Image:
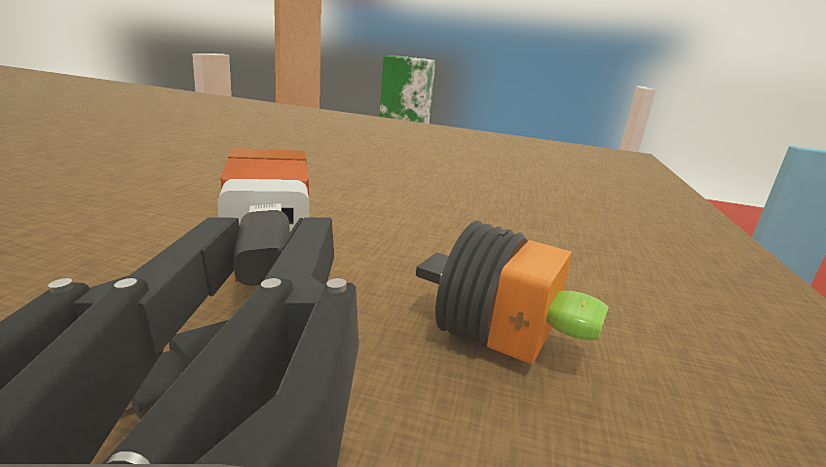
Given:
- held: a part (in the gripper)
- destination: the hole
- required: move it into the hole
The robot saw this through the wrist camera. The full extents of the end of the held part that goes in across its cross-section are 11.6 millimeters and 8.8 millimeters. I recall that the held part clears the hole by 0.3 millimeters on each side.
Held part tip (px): (266, 212)
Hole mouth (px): (278, 216)
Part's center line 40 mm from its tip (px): (263, 255)
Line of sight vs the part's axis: 20 degrees
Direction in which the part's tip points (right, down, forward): [-0.25, -0.39, 0.89]
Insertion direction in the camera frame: [-0.25, -0.39, 0.89]
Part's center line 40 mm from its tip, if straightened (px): (262, 255)
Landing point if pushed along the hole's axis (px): (266, 210)

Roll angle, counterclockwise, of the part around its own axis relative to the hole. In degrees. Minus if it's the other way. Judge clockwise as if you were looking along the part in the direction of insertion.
5

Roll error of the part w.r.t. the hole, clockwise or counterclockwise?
Counterclockwise

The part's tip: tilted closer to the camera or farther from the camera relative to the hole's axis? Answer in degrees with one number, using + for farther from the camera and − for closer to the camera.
0

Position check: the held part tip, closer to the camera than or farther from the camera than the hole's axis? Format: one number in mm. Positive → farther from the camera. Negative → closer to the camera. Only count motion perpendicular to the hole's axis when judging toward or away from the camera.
-2
